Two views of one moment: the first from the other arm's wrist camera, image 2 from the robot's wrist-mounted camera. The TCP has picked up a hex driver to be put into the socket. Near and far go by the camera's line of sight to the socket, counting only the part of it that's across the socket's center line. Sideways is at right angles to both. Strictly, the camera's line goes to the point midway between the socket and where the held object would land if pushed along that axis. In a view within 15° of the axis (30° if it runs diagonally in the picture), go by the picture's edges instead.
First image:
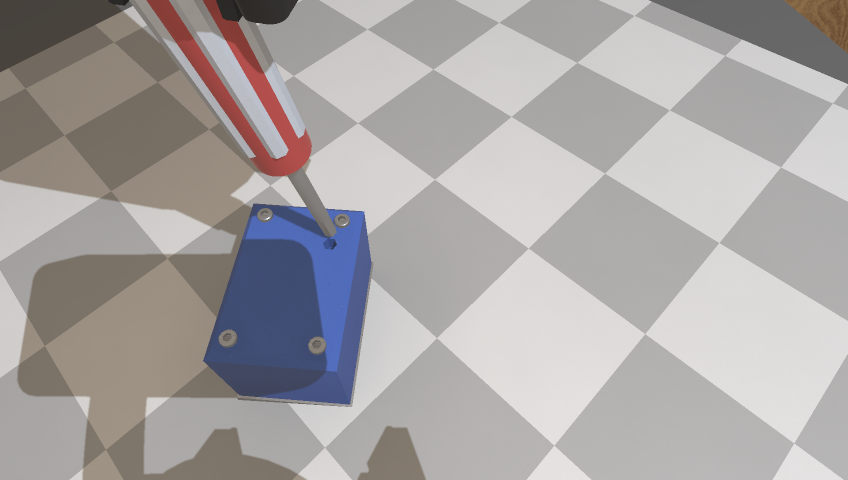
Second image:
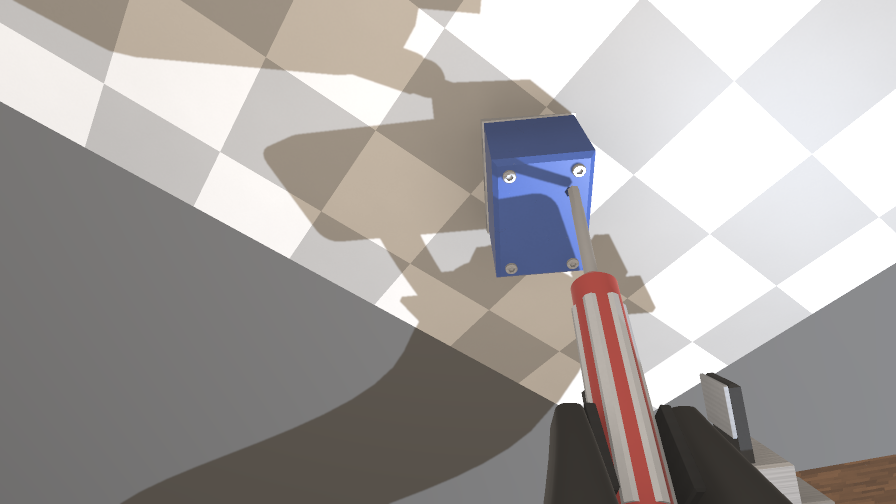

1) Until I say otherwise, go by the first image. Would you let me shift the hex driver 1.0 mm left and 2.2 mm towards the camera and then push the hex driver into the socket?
No. Swing the hex driver's tail end 8° right and 8° away from the camera, pivoting on its tip. Turn it 8° counterclockwise, as seen from its tail end. Then make that move, and push it straight in.
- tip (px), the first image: [330, 231]
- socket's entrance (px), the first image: [329, 244]
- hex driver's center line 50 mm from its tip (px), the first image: [267, 125]
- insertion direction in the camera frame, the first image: [-0.02, 0.54, 0.84]
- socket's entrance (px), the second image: [570, 191]
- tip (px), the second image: [573, 189]
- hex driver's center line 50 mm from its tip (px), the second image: [599, 311]
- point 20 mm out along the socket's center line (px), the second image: [584, 223]
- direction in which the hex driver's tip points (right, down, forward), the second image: [0.04, -0.72, 0.69]
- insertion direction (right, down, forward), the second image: [-0.02, -0.58, 0.81]
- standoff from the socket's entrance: 2.9 mm
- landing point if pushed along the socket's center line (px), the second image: [571, 185]
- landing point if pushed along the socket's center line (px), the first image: [331, 237]
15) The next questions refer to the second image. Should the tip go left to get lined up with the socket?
yes
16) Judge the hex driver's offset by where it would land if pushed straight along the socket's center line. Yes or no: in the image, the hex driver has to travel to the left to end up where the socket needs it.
Yes
